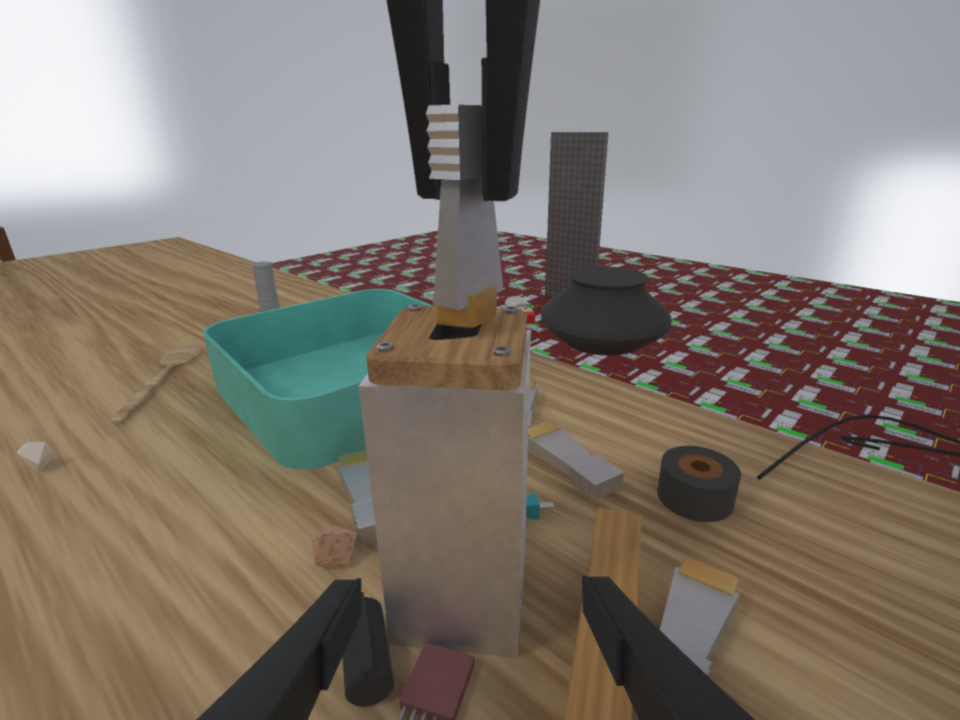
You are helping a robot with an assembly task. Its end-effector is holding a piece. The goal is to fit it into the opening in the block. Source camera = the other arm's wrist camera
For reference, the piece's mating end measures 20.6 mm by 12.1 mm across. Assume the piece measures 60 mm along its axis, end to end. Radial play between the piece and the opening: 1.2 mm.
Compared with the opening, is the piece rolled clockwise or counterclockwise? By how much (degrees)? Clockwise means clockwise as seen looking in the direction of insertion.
clockwise, 28°
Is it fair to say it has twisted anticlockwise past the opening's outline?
No
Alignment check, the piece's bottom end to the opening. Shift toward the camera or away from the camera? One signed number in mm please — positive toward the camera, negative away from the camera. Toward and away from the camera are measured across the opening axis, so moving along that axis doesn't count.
-1.8
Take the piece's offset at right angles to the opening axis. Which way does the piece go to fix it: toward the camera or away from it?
Away from the camera, 1.8 mm.
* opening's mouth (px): [457, 327]
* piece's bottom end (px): [470, 318]
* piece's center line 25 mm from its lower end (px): [468, 237]
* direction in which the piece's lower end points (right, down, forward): [0.01, 0.91, 0.41]
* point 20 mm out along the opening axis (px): [455, 265]
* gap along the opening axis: 3.6 mm
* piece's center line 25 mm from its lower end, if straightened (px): [468, 237]
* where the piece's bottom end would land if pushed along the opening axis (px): [470, 328]
